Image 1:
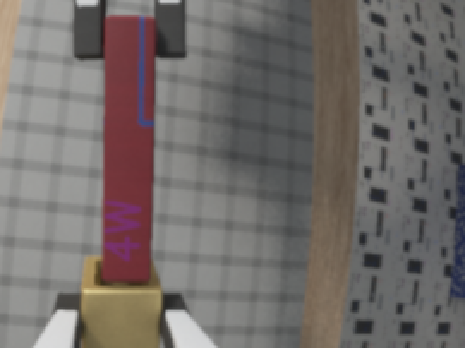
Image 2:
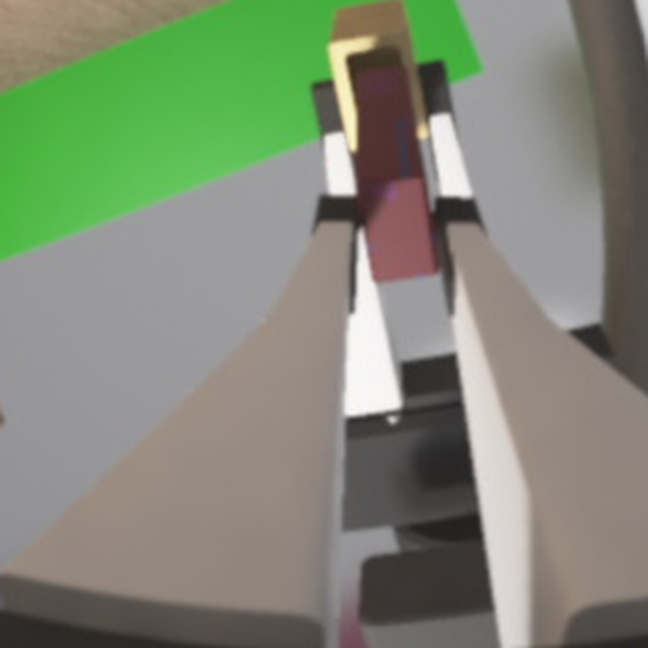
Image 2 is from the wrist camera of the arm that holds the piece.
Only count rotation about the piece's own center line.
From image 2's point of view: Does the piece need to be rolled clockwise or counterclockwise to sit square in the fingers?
Clockwise
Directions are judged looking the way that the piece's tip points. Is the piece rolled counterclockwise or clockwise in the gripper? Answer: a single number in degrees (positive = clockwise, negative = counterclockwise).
-10
